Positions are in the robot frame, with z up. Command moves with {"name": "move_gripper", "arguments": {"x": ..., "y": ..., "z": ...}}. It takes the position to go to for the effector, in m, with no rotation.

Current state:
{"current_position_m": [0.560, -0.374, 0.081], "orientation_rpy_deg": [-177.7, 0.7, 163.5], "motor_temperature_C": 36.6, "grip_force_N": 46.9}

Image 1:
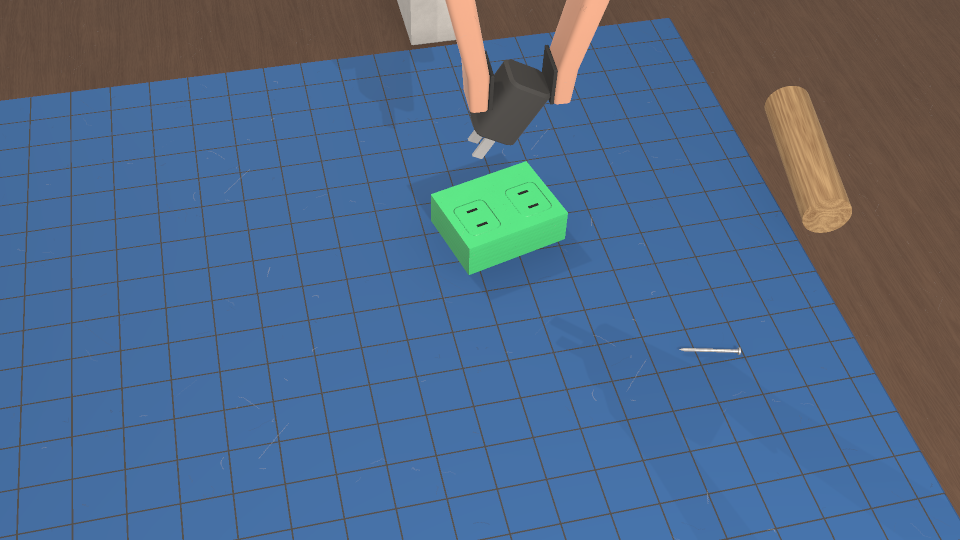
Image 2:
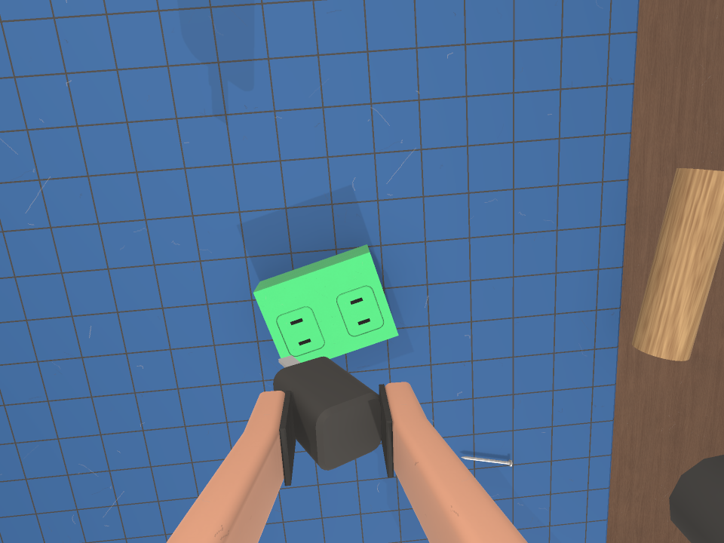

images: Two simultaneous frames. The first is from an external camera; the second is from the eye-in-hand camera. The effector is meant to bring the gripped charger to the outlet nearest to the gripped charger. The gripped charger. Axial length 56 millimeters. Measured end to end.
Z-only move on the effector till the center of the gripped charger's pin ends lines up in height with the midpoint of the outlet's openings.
{"name": "move_gripper", "arguments": {"x": 0.560, "y": -0.374, "z": 0.028}}

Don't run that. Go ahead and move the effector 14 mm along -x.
{"name": "move_gripper", "arguments": {"x": 0.546, "y": -0.374, "z": 0.081}}
